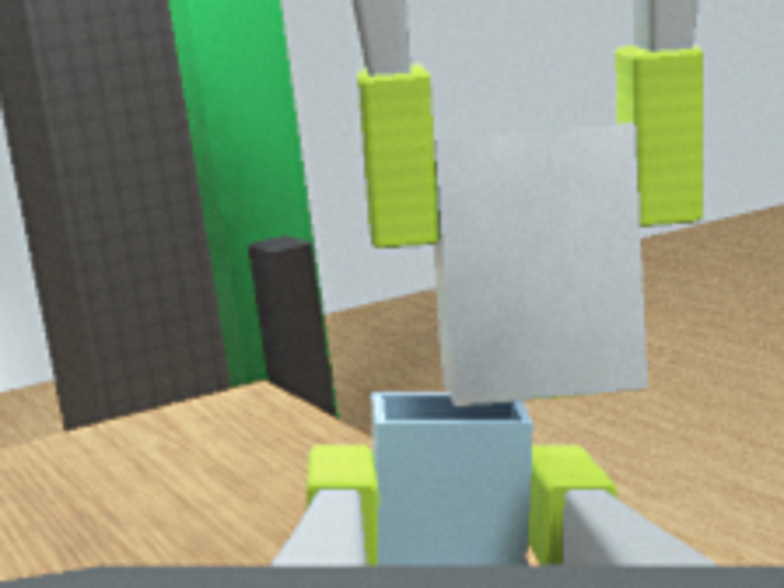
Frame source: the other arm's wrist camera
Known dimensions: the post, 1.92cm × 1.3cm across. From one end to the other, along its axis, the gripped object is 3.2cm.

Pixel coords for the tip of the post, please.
(450,408)
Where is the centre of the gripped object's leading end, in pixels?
(540,388)
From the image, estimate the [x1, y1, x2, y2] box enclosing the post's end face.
[372, 393, 533, 424]
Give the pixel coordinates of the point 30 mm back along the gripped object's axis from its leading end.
(525,150)
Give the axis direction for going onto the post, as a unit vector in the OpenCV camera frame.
[0.00, 0.96, 0.28]
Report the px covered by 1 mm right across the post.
7.9
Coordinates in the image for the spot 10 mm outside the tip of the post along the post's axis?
(452,331)
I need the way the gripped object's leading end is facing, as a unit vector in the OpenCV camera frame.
[0.08, 0.99, 0.14]
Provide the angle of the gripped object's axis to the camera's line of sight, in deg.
81°
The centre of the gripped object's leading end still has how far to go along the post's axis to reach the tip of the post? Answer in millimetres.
2.3 mm
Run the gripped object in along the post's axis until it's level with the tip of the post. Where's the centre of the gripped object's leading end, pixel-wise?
(539,405)
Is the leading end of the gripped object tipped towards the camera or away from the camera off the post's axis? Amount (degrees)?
Towards, 8°
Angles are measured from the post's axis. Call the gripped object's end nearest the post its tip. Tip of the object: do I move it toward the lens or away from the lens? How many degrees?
Away from the lens, 8°
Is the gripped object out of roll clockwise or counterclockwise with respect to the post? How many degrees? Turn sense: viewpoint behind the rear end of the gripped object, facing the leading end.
0°
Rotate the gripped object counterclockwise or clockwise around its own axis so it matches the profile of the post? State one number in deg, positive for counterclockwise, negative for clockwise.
0
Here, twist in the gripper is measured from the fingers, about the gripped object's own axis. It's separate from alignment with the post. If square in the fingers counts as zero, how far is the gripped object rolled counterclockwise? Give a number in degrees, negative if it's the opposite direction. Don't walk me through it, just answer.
0
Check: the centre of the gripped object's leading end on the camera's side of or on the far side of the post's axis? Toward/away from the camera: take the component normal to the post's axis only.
Far side
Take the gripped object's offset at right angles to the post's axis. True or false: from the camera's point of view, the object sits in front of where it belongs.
False
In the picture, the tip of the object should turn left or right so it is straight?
left
